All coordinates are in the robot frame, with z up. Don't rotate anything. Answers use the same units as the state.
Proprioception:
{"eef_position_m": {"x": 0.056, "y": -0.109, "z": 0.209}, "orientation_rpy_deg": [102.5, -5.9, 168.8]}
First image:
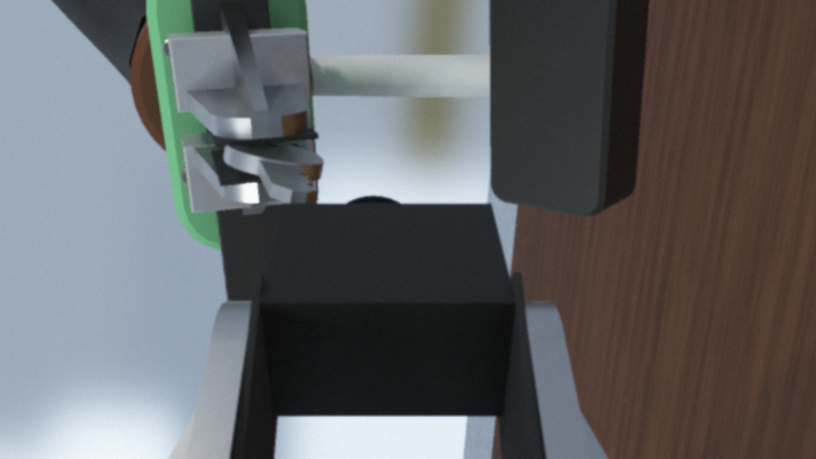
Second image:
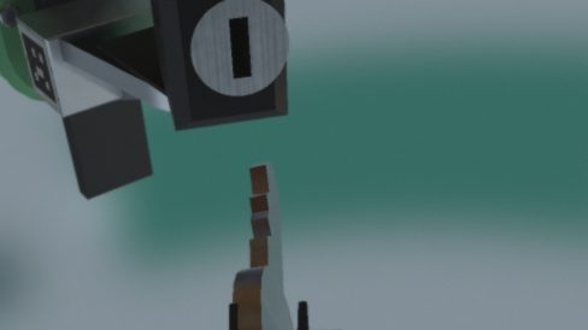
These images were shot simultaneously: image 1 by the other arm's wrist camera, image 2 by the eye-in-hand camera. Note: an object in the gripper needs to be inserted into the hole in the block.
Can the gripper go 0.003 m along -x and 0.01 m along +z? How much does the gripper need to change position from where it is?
{"x": -0.003, "y": 0.000, "z": 0.010}
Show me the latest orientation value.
[102.5, -5.9, 168.8]
